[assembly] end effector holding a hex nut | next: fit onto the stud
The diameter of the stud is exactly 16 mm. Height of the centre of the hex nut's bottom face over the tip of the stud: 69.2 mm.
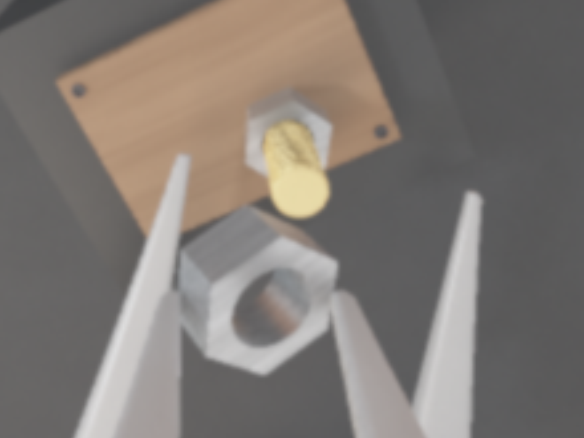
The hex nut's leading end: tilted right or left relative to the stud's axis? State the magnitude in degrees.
Left, 24°
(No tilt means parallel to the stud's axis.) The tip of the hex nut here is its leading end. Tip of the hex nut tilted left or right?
Left
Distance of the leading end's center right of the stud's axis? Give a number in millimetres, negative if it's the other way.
-17
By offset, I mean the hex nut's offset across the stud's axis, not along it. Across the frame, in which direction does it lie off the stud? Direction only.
left
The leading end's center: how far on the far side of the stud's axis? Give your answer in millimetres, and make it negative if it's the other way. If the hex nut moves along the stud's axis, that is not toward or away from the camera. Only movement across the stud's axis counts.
-21
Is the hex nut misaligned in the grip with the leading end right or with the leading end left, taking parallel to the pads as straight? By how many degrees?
Left, 24°
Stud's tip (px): (300, 193)
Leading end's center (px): (238, 271)
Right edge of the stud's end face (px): (326, 188)
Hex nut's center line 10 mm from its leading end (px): (263, 298)
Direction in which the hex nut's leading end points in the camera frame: [-0.41, -0.40, 0.82]
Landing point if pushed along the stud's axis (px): (226, 137)
